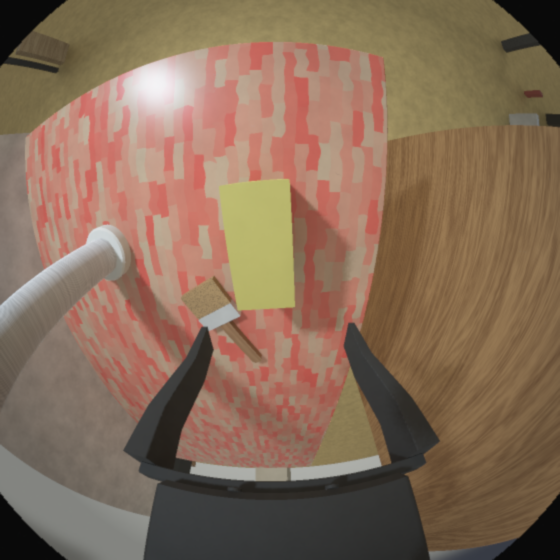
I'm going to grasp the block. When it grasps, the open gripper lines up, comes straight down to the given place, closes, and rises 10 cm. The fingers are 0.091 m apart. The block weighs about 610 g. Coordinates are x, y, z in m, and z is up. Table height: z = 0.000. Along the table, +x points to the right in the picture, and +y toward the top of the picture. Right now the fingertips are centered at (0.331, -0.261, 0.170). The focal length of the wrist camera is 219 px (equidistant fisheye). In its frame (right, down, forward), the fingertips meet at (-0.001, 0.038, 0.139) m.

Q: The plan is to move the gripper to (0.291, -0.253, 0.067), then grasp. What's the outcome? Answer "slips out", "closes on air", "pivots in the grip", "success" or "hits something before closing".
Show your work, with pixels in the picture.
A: Open fingertips: (198, 267) and (282, 264)
Their height above the table: 0.067 m
Way in: a finger hits the block at (287, 263).
Answer: hits something before closing

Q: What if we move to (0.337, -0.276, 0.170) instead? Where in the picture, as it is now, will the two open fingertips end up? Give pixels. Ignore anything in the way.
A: (223, 354) and (349, 350)

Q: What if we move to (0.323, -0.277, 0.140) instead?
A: (212, 327) and (322, 325)
